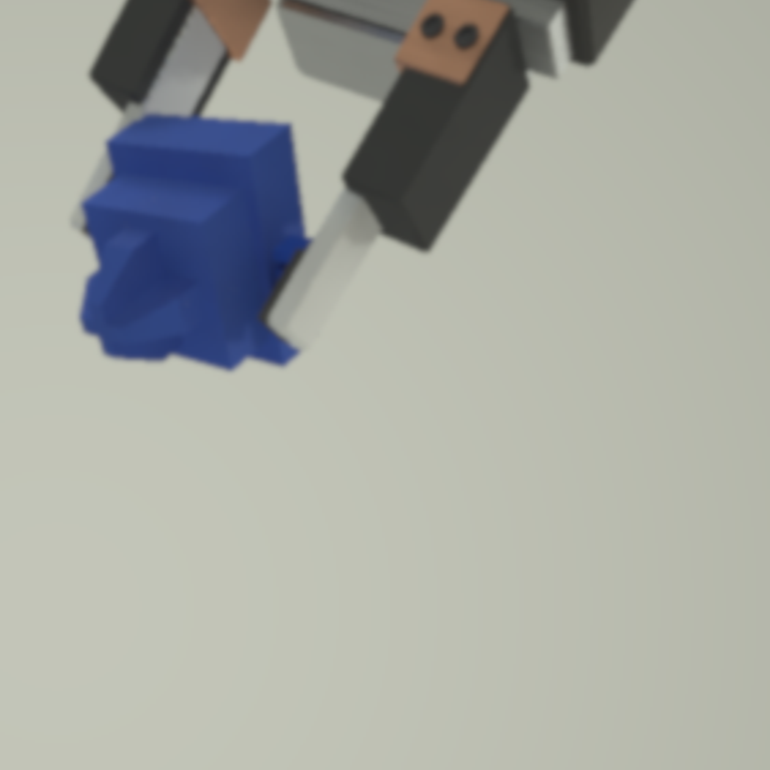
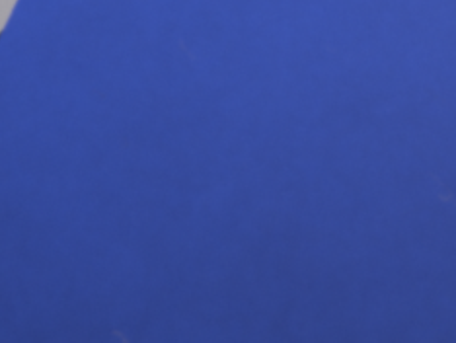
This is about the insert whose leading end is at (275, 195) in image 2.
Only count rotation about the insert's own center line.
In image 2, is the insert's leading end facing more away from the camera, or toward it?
Away
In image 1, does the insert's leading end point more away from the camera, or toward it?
Toward
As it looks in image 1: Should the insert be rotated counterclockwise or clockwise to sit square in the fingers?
Clockwise
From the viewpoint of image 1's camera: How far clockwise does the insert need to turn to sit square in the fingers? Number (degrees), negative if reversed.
+15
